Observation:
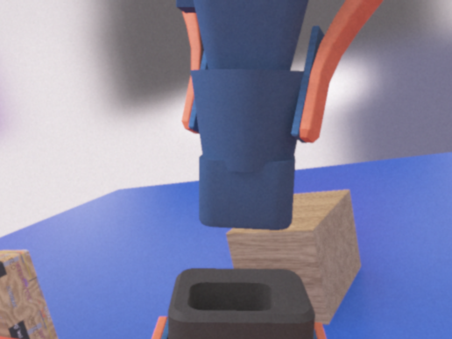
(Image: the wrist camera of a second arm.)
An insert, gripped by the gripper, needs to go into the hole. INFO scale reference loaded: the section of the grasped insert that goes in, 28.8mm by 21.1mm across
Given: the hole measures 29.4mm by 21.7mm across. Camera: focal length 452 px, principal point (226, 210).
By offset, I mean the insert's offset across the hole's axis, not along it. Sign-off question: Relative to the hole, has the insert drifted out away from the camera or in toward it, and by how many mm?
In toward the camera, 4.2 mm

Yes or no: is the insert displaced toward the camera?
Yes

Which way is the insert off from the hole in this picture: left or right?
right
